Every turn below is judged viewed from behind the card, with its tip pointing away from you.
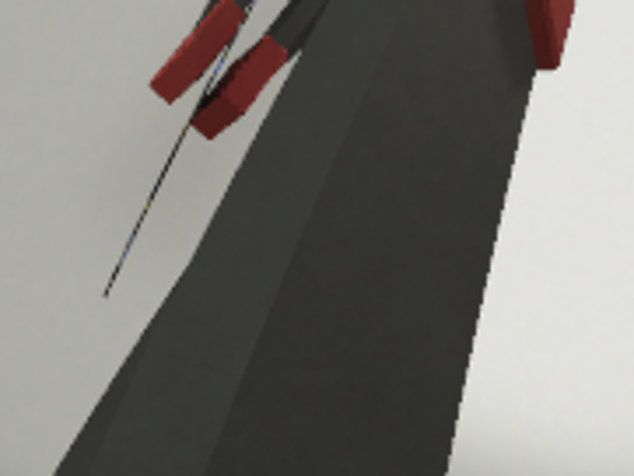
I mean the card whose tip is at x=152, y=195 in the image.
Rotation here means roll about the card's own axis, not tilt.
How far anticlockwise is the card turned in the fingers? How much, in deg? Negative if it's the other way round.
-13
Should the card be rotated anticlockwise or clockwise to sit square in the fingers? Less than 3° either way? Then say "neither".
anticlockwise
